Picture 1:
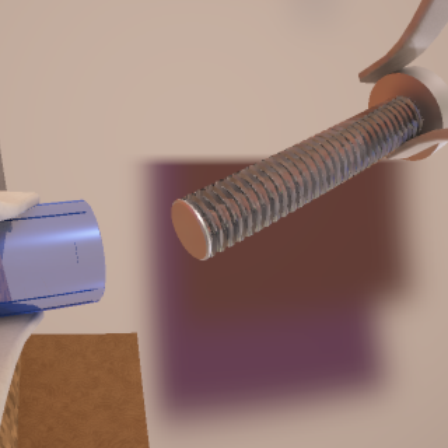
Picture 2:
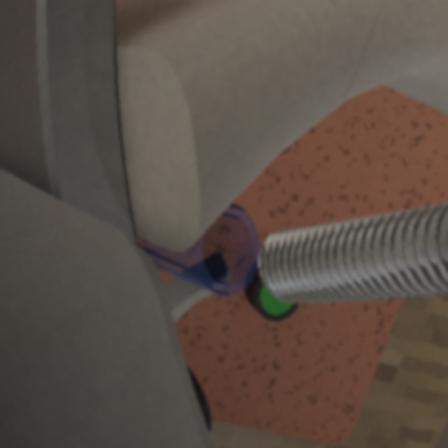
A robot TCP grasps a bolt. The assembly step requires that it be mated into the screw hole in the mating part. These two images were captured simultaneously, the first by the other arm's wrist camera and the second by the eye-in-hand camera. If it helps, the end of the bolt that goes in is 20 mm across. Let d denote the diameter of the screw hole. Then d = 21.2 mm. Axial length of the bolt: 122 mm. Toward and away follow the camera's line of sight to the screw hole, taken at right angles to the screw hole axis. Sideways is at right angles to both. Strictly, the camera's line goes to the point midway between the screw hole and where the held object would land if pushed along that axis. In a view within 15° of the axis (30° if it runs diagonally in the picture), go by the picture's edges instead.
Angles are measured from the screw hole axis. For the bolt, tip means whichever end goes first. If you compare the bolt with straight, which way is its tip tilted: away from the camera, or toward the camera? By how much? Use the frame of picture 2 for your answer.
Away from the camera, 12 degrees
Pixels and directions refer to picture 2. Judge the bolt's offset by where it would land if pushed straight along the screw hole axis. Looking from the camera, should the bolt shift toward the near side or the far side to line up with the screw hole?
Far side
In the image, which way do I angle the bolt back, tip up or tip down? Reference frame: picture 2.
Tip up
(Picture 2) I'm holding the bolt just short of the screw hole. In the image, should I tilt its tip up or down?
Up
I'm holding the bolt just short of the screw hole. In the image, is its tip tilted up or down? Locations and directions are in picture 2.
Down
